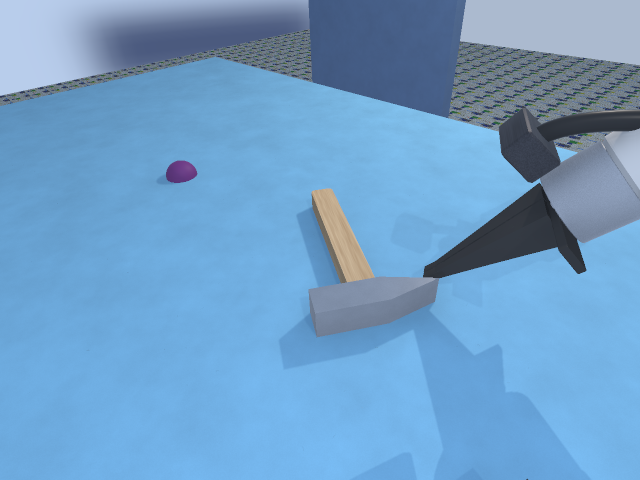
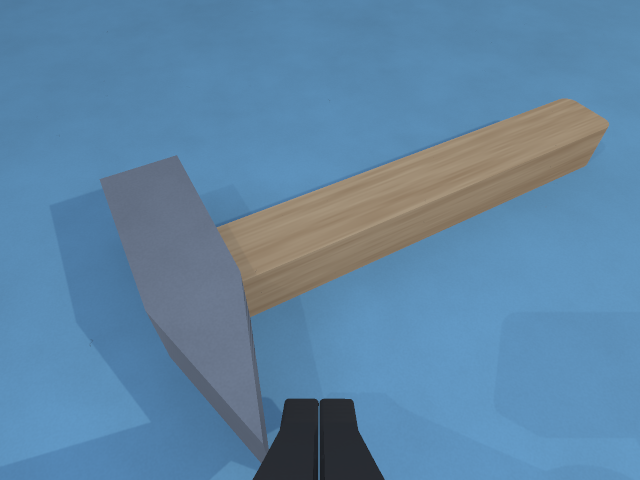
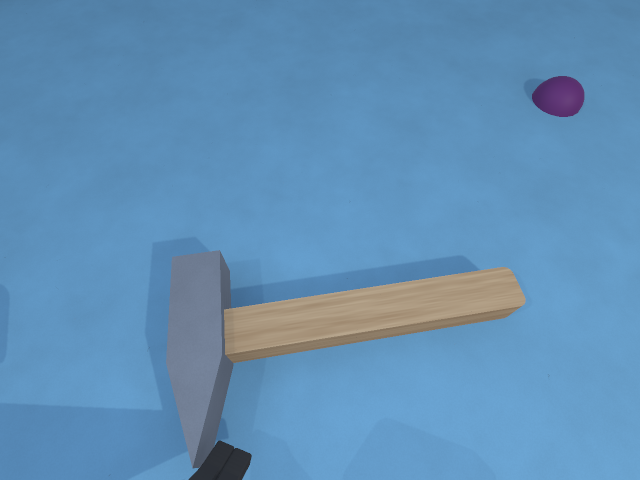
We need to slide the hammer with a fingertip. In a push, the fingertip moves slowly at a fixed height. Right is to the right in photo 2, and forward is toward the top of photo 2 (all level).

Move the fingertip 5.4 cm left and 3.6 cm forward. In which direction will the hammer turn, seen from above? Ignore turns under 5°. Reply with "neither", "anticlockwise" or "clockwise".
clockwise
